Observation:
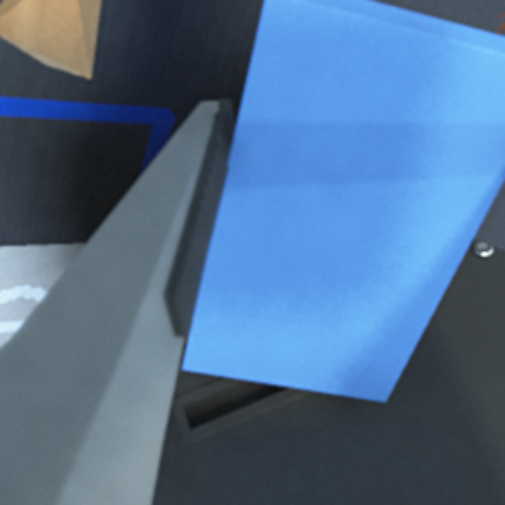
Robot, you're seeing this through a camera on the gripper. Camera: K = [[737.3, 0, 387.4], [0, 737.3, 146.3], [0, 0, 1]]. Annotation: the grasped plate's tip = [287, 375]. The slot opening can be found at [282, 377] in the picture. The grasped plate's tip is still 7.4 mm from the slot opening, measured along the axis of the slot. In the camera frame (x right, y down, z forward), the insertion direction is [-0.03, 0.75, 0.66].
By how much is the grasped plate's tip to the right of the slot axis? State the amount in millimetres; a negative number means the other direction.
0.9
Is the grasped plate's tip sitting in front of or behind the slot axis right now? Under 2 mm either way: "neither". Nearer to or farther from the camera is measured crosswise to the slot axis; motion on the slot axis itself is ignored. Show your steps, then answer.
Tip at [287, 375], slot at [282, 377]
Gap along the axis ≈ 7.4 mm
Pushed straight in, it lands at [289, 397]
Its miss has a component of 20.9 px toward the viewer
Scale that way ≈ 4.8 px/mm
Offset = 20.9 / 4.8 = 4.4 mm
=> in front
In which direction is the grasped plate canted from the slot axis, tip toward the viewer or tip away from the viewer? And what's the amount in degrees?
0°
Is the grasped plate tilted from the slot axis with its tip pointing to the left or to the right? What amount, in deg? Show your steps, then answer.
Tip at [287, 375]
50 mm back along its center line: [364, 169]
If it were straight, that would be at [265, 170]
The difference has a component of 99.8 px to the right
At about 7.4 px/mm, that's 99.8 / 7.4 = 13.5 mm
Its rear end leans asin(13.5 / 50) = 16° that way, so its tip points to the left
=> left, 16°
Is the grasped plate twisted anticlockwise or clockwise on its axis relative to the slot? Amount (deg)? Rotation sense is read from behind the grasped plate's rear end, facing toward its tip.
clockwise, 27°
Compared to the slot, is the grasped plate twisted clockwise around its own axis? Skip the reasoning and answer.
yes
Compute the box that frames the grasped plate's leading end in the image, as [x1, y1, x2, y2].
[181, 347, 385, 402]
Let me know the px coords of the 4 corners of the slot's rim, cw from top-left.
[182, 404], [365, 329], [377, 351], [190, 430]
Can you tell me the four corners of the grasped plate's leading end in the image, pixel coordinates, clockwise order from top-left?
[187, 347], [384, 379], [385, 402], [181, 370]
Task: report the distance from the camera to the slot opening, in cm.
14.7 cm
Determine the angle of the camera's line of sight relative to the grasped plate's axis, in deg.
35°
